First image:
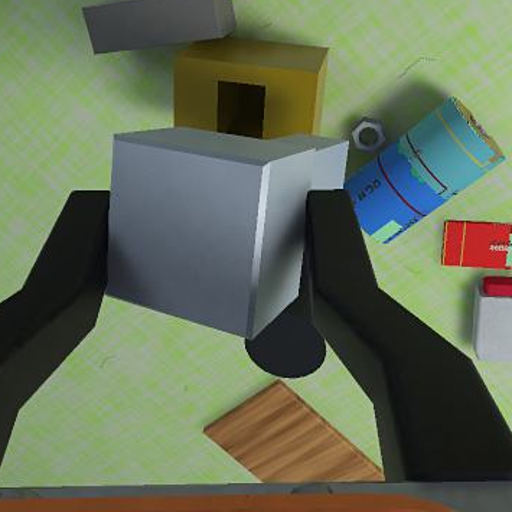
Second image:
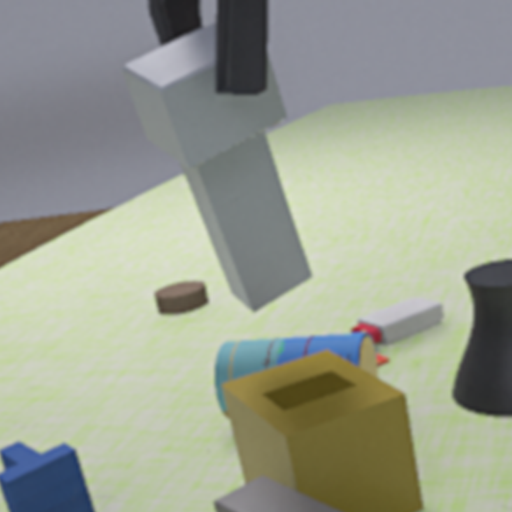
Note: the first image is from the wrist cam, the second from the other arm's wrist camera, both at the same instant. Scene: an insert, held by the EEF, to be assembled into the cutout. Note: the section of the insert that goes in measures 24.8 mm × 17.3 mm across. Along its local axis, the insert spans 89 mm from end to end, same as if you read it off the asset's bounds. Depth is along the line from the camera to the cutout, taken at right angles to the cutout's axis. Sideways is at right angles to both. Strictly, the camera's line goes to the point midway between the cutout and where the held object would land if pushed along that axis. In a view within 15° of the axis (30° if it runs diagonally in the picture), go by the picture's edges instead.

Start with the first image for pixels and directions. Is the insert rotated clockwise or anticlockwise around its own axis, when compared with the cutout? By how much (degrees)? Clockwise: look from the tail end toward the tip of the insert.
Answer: Anticlockwise, 2°

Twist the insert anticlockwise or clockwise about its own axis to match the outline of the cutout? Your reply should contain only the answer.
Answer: Clockwise

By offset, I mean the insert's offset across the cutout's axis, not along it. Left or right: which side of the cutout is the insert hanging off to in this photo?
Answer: right

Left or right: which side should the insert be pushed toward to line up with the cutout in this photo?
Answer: left

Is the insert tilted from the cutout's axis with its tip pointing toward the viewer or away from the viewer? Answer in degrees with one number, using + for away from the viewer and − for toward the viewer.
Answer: 9

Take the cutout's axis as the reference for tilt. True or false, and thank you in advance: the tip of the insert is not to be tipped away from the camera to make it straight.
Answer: True
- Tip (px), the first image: x=319, y=173
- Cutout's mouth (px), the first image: x=240, y=115
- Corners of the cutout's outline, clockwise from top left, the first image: x=218, y=80, x=265, y=86, x=261, y=149, x=216, y=143
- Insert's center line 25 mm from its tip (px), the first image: x=293, y=184
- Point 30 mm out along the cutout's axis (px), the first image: x=219, y=144
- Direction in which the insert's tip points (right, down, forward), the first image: [0.38, -0.12, 0.92]
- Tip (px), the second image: x=272, y=285
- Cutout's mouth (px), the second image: x=308, y=389
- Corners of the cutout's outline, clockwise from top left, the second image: x=261, y=393, x=331, y=370, x=356, y=385, x=283, y=411
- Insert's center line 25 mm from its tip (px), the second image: x=250, y=226
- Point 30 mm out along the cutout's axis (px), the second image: x=292, y=301
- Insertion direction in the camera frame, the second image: [0.11, 0.95, 0.30]
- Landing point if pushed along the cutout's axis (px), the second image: x=285, y=356
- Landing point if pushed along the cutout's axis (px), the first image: x=327, y=144

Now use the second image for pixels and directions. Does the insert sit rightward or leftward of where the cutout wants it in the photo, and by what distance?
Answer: Leftward, 6 mm

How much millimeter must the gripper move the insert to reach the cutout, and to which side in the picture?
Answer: 6 mm to the right
